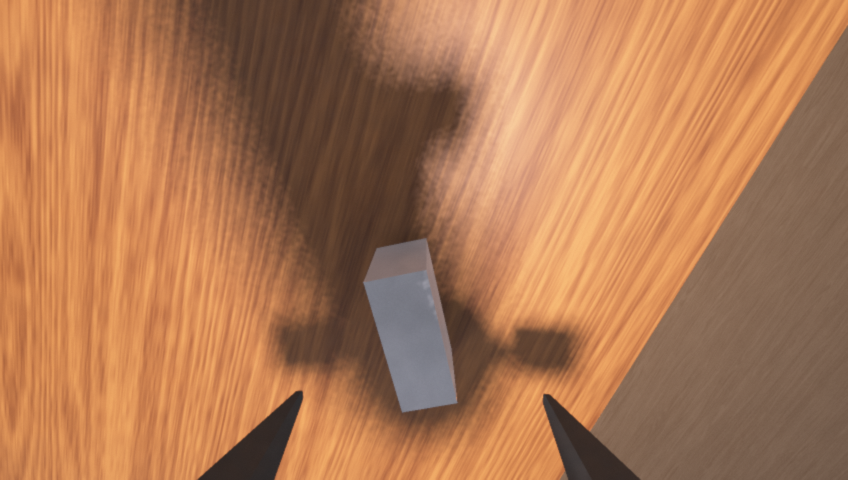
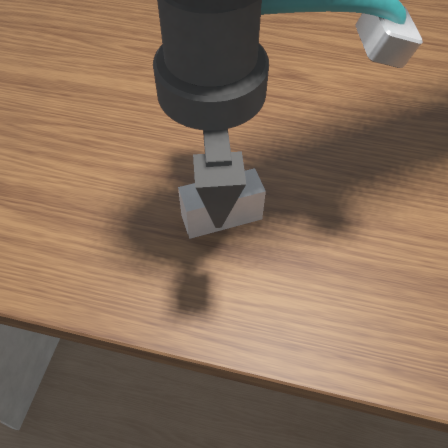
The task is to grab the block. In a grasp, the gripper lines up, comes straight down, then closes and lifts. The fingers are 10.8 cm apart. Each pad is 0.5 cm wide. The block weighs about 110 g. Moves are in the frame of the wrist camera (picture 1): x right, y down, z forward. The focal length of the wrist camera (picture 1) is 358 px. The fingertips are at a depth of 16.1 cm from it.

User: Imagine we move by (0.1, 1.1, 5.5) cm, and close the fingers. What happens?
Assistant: It's held firmly, and lifts cleanly.

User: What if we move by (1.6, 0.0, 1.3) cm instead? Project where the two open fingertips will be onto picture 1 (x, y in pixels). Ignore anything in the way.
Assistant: (344, 382) and (565, 385)

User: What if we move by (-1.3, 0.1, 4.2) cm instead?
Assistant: (304, 363) and (494, 366)
